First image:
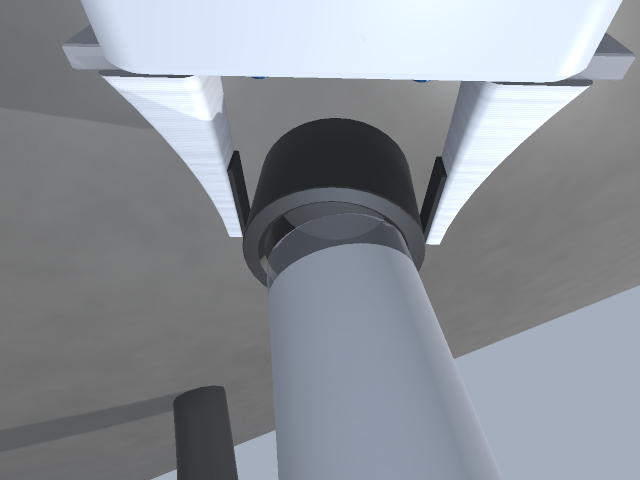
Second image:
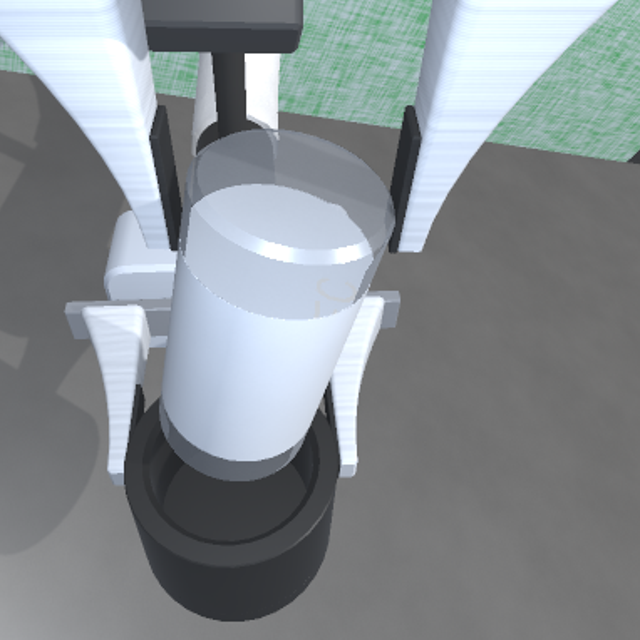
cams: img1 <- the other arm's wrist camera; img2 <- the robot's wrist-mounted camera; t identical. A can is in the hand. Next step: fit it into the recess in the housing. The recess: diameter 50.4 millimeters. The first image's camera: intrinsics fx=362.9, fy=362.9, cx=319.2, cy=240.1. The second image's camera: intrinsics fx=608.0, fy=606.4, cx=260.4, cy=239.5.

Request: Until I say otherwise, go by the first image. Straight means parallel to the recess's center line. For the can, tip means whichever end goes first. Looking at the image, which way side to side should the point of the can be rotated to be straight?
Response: Right
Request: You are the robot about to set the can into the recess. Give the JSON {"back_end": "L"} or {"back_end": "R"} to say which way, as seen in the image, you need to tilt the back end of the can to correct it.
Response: {"back_end": "L"}
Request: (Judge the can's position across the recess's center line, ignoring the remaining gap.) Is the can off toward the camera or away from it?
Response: toward
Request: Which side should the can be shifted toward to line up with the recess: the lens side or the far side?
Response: the far side
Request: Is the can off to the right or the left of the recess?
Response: It's off to the right.
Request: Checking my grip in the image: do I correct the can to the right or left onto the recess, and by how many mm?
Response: Left, 1.1 mm
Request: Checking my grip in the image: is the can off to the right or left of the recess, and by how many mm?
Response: Right, 1.1 mm
